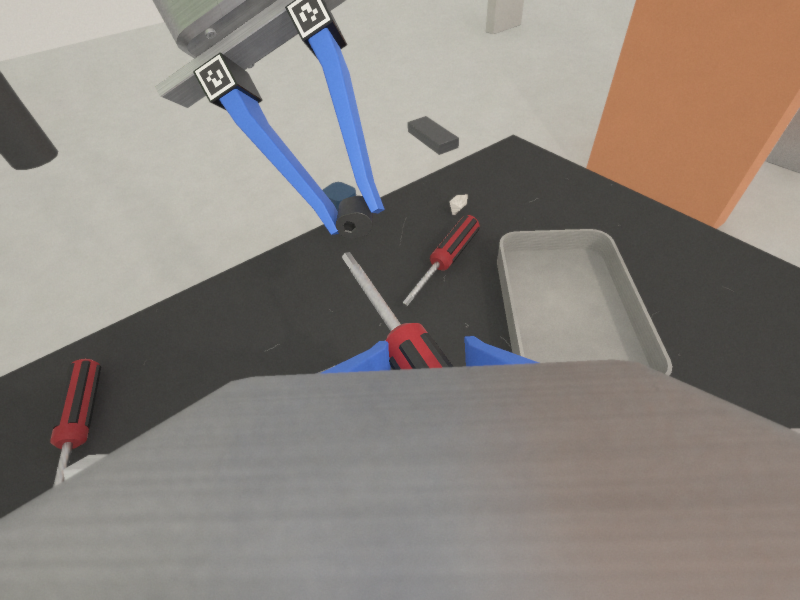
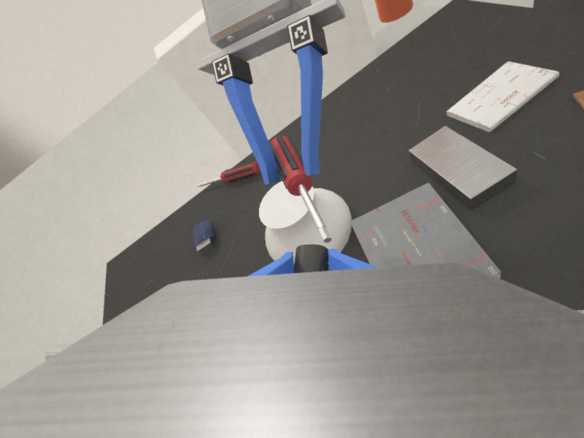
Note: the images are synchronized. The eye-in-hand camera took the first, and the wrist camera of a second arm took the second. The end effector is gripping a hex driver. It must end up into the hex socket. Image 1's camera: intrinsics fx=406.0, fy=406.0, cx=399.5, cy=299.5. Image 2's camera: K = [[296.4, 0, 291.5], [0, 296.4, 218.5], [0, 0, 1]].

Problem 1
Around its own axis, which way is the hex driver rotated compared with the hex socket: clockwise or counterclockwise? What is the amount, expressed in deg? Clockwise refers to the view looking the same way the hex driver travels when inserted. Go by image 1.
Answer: Counterclockwise, 3°
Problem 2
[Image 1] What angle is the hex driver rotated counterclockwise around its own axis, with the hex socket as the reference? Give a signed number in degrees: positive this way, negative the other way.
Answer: 3
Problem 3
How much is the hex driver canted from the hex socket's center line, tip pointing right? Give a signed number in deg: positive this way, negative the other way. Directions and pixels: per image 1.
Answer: -28
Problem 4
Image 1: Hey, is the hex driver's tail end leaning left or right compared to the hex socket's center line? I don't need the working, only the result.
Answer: Right
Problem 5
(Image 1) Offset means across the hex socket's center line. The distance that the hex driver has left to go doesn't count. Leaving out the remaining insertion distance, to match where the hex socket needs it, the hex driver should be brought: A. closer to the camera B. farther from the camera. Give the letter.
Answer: A
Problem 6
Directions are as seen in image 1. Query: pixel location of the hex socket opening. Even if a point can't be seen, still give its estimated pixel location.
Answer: (349, 227)
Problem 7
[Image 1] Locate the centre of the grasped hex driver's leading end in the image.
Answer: (346, 255)
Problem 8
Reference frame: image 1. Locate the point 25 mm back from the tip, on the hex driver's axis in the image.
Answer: (368, 287)
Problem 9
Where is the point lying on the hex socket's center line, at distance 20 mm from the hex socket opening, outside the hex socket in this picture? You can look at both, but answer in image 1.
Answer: (346, 251)
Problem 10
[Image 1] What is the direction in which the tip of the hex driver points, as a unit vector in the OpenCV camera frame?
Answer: [-0.49, -0.66, 0.57]
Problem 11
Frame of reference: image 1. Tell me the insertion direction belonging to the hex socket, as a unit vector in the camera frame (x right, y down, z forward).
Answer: [-0.02, -0.71, 0.70]
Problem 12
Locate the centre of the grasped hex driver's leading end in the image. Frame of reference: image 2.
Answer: (327, 240)
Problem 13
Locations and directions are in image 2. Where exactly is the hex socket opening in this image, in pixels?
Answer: (316, 249)
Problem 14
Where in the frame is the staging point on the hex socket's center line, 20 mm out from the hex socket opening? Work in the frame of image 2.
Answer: (319, 219)
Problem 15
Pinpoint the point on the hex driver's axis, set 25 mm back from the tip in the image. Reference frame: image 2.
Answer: (314, 214)
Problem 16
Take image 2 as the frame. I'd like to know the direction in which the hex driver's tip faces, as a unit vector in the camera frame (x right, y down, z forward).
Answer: [0.26, 0.64, -0.72]
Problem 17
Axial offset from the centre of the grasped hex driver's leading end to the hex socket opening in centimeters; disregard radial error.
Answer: 1.04 cm
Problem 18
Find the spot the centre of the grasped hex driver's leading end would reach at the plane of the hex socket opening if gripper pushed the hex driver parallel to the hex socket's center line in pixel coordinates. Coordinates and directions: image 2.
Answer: (327, 256)
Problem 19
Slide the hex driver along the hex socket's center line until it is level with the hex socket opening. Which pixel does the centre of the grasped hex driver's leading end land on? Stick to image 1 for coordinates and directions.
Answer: (348, 243)
